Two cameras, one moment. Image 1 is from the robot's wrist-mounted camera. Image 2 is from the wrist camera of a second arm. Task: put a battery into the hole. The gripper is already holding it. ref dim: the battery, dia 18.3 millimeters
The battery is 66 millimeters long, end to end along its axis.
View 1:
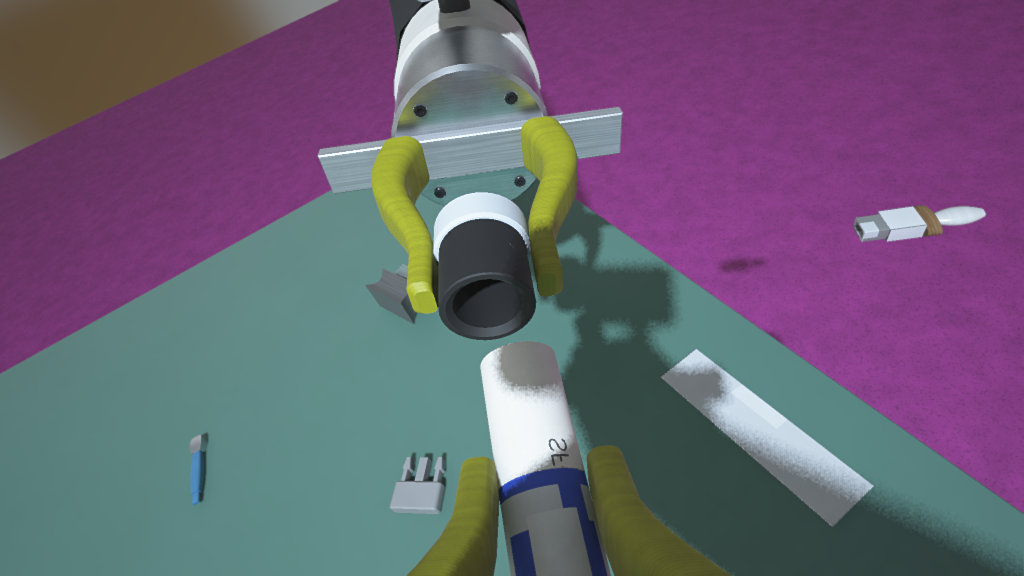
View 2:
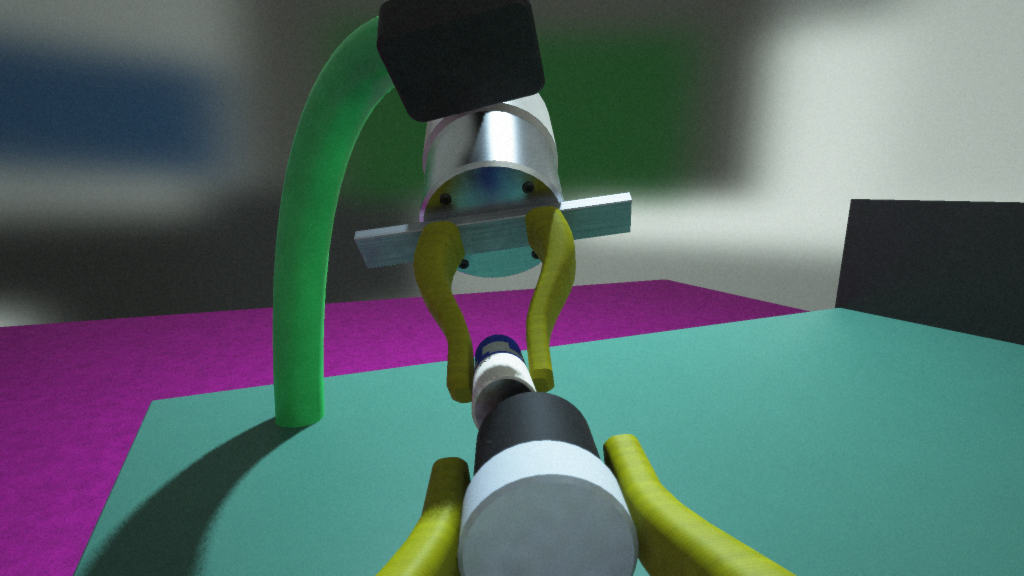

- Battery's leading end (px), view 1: (517, 360)
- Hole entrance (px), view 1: (487, 309)
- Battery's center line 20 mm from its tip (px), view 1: (533, 440)
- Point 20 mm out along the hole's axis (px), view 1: (493, 370)
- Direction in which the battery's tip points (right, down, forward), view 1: [-0.17, -0.78, 0.60]
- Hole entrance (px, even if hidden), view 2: (534, 444)
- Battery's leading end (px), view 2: (506, 409)
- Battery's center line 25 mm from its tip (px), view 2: (502, 384)
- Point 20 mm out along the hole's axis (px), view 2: (528, 405)
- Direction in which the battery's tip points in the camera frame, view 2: [0.06, 0.07, -1.00]
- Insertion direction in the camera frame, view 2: [0.03, 0.22, -0.98]
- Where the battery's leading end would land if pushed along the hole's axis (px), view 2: (507, 446)
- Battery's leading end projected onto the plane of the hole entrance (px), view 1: (510, 305)

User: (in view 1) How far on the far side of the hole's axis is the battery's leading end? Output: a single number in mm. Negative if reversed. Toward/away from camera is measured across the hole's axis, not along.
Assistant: -1

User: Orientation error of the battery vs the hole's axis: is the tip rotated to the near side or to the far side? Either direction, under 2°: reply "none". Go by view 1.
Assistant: Near side

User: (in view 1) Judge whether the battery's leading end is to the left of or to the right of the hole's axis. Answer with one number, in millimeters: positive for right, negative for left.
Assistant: 6

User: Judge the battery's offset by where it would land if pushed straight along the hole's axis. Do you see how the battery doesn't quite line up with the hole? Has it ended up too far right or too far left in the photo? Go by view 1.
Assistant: It's ended up too far right.

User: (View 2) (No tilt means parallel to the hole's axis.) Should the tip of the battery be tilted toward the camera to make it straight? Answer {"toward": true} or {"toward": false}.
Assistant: {"toward": false}

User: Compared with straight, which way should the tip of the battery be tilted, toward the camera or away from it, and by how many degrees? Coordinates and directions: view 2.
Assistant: Away from the camera, 8°
